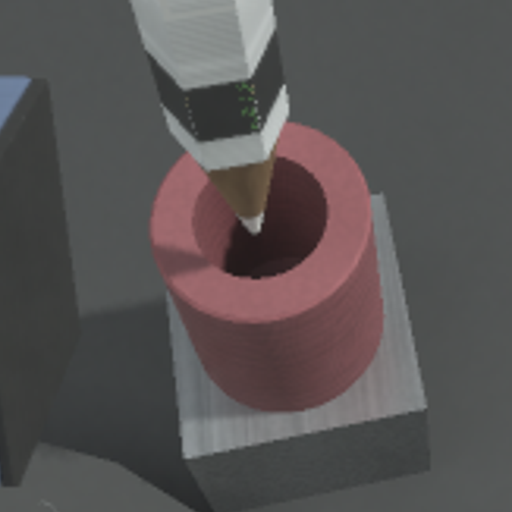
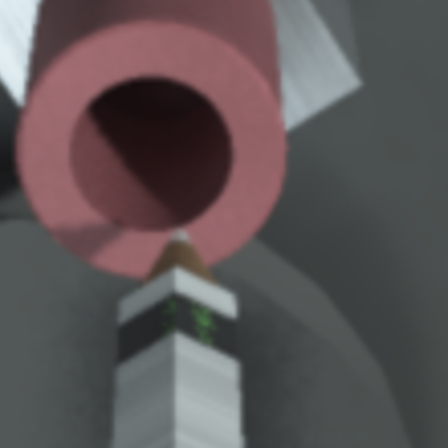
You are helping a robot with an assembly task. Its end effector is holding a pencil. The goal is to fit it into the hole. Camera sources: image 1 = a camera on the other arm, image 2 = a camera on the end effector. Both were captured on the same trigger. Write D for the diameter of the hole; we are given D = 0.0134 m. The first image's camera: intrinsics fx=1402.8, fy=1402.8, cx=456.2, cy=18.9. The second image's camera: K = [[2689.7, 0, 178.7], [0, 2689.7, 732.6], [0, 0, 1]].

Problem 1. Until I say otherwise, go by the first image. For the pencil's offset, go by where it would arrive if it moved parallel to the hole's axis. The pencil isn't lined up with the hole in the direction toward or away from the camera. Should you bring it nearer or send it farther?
Farther

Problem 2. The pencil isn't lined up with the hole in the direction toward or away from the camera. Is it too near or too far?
Too near
